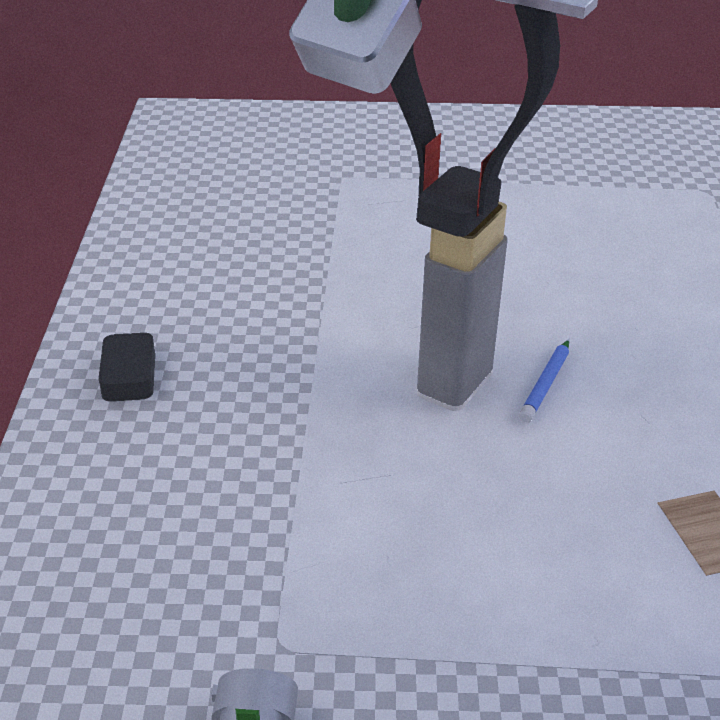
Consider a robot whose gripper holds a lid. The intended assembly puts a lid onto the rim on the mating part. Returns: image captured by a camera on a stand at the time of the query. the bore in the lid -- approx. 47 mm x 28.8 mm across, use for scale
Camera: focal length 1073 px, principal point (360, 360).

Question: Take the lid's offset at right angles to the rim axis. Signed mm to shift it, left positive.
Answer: -6.8 mm
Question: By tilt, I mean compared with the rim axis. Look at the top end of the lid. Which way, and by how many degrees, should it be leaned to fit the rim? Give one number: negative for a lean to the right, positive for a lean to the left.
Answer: +2°
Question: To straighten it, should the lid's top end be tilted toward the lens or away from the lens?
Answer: Toward the lens, 2 degrees.
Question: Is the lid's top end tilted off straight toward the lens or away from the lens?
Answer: Away from the lens, 2 degrees.
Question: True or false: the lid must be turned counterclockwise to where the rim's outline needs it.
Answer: False
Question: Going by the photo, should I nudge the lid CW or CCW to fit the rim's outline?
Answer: Nudge it 2° CW.
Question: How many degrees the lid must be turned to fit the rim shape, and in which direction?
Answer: 2° clockwise
